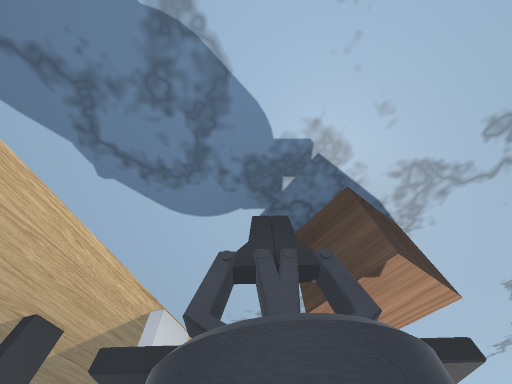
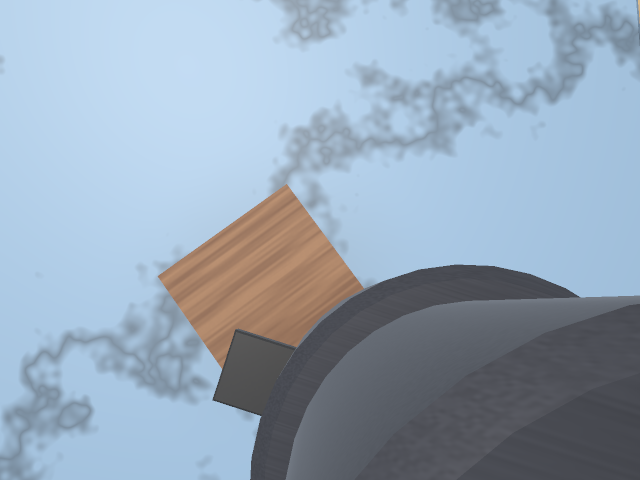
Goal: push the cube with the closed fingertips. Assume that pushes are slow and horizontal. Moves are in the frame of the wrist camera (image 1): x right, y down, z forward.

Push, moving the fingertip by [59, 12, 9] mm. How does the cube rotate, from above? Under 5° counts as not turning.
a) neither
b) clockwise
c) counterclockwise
b

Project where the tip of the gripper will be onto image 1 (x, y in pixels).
[370, 242]

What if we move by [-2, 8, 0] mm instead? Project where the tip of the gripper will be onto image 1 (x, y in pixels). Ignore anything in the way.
[265, 239]

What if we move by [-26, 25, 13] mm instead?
[225, 262]

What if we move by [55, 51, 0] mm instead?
[371, 318]

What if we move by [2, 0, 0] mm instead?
[273, 223]
